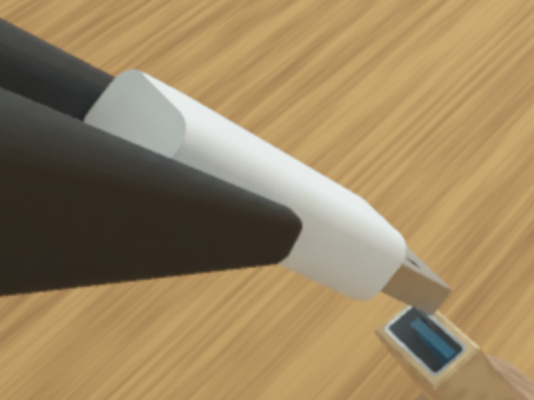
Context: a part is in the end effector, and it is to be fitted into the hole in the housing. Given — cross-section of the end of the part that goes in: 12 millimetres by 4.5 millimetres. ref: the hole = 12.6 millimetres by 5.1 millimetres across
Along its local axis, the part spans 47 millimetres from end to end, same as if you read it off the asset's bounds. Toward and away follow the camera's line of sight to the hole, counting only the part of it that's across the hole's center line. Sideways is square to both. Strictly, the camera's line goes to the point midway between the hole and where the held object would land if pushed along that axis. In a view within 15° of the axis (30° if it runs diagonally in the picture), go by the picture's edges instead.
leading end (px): [417, 279]
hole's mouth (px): [425, 338]
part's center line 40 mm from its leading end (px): [187, 158]
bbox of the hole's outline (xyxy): [386, 304, 464, 374]
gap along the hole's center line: 6 mm
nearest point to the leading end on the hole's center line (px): [406, 313]
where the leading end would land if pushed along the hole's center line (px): [435, 304]
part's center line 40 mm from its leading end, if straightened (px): [254, 48]
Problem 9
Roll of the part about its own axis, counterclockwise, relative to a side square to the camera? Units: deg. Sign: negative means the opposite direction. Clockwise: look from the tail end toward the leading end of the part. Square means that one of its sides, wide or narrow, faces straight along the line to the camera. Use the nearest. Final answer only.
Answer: -12.8
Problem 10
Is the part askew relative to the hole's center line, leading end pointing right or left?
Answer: right
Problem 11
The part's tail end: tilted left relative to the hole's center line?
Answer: yes
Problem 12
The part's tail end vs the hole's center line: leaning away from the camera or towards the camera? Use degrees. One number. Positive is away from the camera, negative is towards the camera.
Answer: -10.3
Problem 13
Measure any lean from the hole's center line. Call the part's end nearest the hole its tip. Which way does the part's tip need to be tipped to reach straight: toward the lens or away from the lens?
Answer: Toward the lens, by 10.3°.
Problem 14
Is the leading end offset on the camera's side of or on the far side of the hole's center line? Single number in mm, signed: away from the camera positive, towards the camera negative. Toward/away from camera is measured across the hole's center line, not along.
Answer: 4
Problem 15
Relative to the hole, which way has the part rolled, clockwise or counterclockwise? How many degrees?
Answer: clockwise, 2.1°
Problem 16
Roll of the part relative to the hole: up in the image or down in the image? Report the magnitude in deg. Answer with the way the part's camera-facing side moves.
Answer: down, 2.1°
